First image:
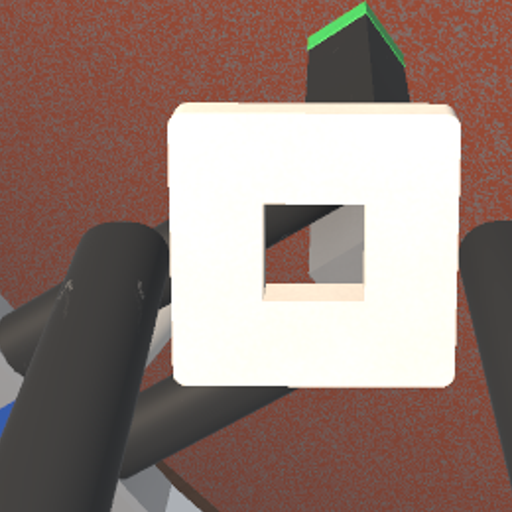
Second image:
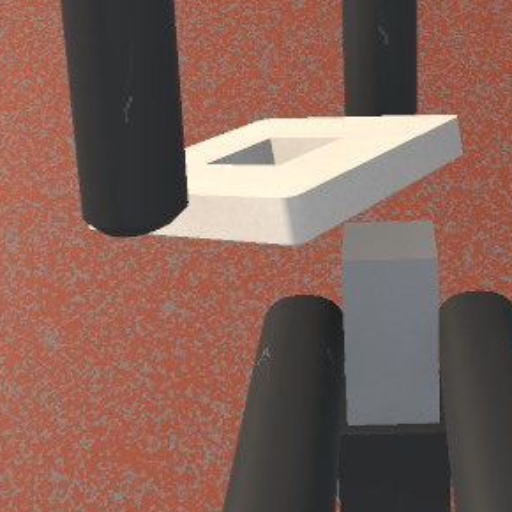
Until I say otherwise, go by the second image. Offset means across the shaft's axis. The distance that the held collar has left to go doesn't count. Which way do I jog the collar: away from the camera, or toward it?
toward
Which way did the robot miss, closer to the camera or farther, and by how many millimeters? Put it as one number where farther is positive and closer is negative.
+1.3 mm
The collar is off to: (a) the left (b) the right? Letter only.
a
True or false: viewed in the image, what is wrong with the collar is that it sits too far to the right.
False
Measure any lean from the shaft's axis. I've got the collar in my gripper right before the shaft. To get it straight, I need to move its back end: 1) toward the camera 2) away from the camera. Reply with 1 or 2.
1
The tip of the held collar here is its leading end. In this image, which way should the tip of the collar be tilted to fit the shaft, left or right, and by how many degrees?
Left, 7 degrees
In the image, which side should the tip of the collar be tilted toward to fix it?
Left
